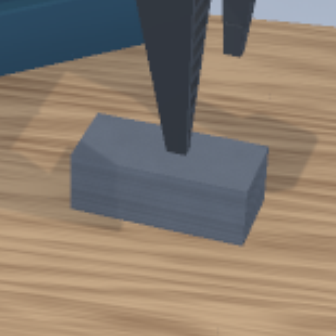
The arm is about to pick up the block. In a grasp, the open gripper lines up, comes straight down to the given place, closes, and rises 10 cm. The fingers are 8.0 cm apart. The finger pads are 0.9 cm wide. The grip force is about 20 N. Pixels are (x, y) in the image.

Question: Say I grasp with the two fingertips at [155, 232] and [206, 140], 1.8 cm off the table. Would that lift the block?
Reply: Yes
